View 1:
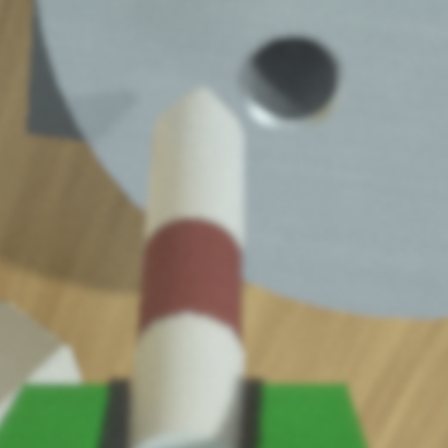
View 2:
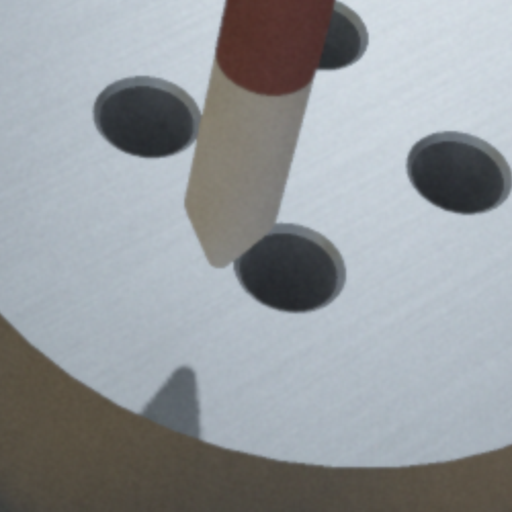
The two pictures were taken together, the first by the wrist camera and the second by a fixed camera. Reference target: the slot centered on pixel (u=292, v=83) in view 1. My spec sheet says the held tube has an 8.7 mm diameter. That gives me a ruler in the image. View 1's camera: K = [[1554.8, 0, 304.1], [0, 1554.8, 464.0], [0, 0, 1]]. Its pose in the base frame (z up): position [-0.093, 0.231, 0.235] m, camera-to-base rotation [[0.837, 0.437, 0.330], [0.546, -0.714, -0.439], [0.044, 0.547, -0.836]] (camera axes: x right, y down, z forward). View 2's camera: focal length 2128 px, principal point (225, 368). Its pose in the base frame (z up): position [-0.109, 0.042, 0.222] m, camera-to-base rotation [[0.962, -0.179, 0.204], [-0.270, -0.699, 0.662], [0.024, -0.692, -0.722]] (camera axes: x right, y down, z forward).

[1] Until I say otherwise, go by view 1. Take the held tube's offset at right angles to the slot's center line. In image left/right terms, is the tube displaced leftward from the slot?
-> Yes
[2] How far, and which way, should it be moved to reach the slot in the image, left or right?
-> 9.5 mm right
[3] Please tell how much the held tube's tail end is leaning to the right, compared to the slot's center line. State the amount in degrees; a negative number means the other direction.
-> 1
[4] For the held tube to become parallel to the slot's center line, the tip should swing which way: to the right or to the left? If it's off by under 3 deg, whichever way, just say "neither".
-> neither
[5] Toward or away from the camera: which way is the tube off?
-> Toward the camera
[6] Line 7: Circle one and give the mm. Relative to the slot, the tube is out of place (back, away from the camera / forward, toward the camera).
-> Forward, toward the camera, 2.1 mm
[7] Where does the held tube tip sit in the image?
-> (199, 96)
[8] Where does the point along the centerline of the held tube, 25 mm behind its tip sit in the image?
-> (193, 242)
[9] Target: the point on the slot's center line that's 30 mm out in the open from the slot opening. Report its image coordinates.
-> (294, 252)
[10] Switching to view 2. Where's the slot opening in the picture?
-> (289, 267)
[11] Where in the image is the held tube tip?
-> (218, 259)
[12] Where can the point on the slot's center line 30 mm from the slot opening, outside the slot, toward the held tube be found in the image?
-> (346, 58)
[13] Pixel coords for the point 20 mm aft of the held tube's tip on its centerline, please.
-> (252, 116)
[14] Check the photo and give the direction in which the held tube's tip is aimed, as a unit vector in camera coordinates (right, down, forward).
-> [-0.15, 0.58, 0.80]
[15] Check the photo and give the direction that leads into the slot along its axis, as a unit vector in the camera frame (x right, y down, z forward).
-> [-0.14, 0.57, 0.81]
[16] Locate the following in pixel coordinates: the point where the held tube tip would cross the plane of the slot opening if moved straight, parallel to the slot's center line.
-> (208, 303)
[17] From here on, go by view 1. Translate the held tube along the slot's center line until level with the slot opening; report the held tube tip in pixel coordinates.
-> (202, 62)
